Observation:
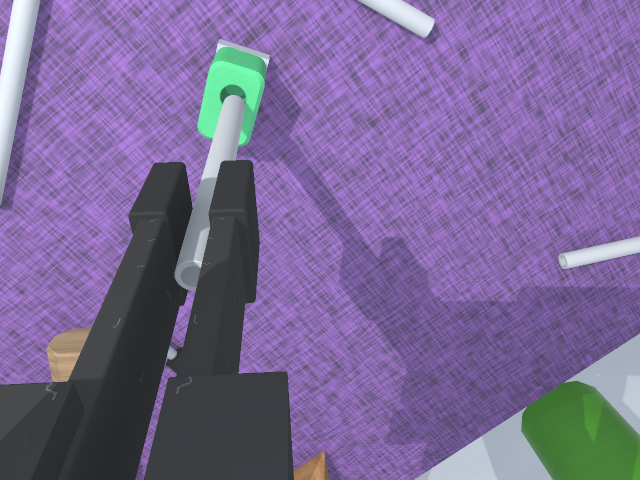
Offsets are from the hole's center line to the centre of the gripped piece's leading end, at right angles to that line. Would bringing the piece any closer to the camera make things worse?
No
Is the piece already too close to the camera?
No
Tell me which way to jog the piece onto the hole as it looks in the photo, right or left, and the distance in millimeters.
Left, 1.1 millimeters
